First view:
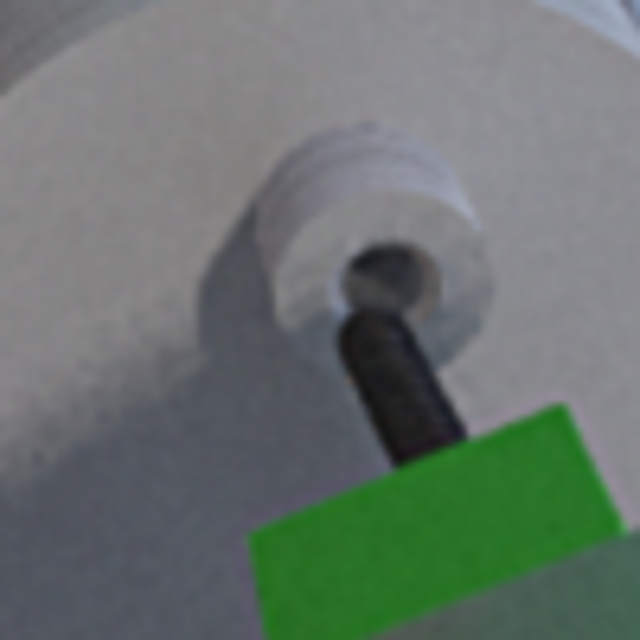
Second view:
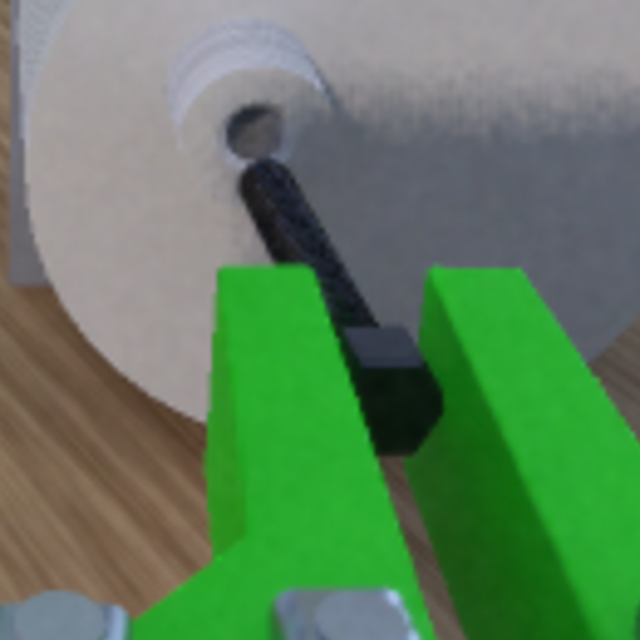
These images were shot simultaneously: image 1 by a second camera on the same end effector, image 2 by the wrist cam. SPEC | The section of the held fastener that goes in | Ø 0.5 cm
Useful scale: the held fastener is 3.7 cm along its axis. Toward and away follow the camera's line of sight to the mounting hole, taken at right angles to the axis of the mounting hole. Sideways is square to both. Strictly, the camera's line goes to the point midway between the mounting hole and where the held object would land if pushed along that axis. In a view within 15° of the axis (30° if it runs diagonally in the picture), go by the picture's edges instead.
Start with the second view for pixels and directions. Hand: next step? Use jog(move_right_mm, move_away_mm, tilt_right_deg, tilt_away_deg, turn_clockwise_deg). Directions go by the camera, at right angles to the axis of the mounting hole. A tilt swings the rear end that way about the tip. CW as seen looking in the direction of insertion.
jog(0.7, -1.7, -5, 2, 0)
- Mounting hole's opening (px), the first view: (385, 289)
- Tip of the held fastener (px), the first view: (370, 335)
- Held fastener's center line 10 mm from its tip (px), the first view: (413, 417)
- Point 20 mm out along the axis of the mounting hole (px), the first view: (443, 445)
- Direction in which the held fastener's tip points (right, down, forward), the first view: [-0.10, -0.40, 0.91]
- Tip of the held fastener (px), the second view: (264, 182)
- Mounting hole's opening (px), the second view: (257, 138)
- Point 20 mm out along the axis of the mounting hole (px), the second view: (295, 253)
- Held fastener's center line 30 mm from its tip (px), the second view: (359, 356)
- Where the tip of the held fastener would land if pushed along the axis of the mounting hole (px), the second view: (255, 156)
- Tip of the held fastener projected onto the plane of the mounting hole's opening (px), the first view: (358, 300)
